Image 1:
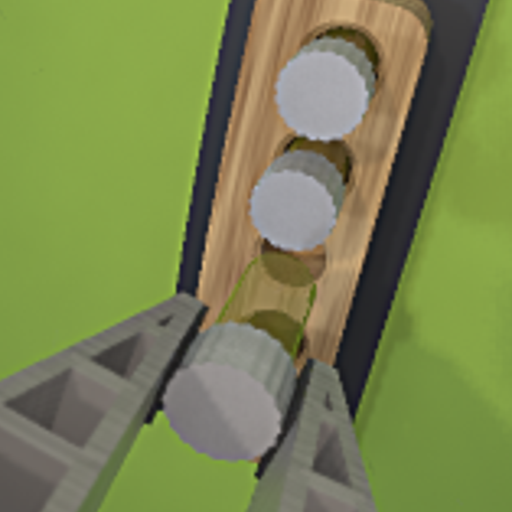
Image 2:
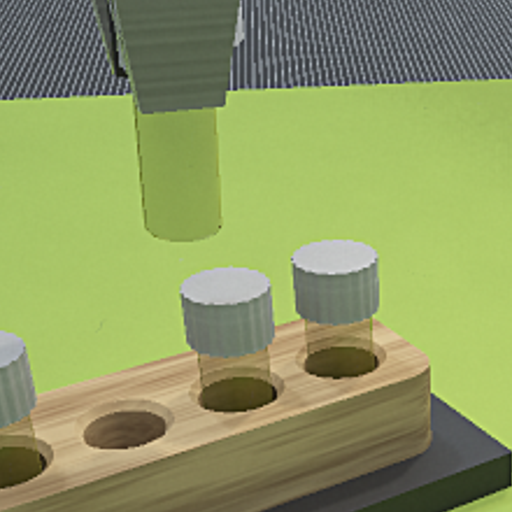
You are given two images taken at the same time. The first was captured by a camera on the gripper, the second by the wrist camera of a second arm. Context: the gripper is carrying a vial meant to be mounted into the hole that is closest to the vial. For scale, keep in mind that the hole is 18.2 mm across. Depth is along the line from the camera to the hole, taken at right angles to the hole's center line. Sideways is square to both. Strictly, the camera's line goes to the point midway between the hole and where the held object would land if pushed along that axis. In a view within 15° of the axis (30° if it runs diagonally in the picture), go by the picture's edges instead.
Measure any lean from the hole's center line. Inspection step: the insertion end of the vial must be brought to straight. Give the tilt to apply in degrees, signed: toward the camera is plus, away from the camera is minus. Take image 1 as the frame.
3°

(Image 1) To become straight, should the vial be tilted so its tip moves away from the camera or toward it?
It should be tilted so its tip moves toward the camera.

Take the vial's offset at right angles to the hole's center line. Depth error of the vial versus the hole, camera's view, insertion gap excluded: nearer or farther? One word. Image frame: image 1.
nearer

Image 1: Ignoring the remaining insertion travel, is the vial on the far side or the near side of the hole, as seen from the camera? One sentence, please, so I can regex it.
It is on the near side.
